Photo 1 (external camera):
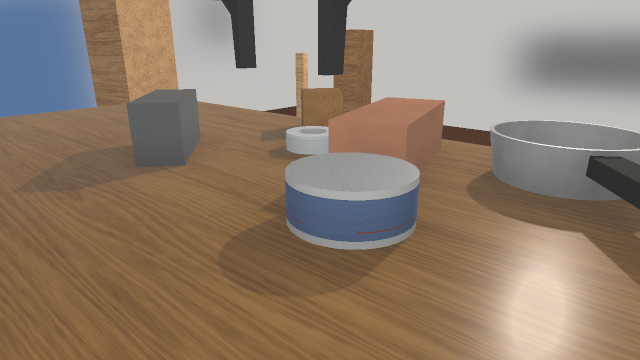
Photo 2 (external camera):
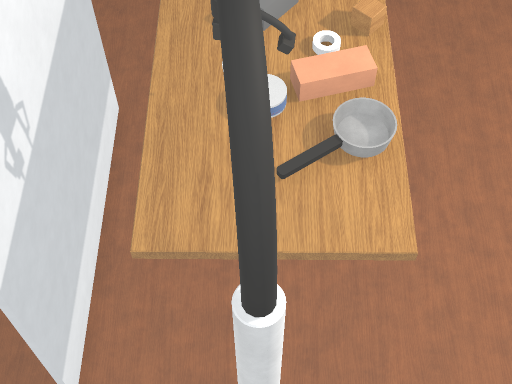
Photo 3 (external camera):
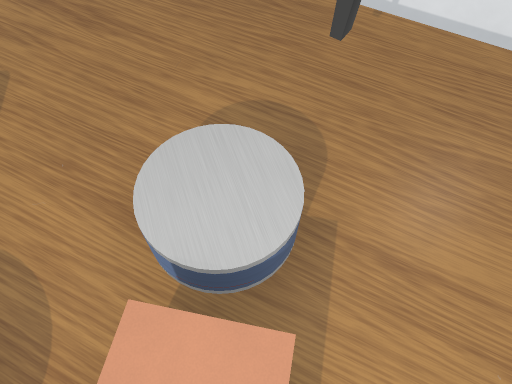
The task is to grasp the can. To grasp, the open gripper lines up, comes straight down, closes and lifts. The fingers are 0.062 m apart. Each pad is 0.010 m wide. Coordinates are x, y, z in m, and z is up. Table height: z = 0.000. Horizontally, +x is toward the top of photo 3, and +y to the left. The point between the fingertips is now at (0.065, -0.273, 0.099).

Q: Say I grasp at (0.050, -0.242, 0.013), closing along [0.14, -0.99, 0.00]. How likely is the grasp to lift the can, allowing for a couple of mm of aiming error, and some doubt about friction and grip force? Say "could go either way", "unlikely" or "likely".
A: unlikely
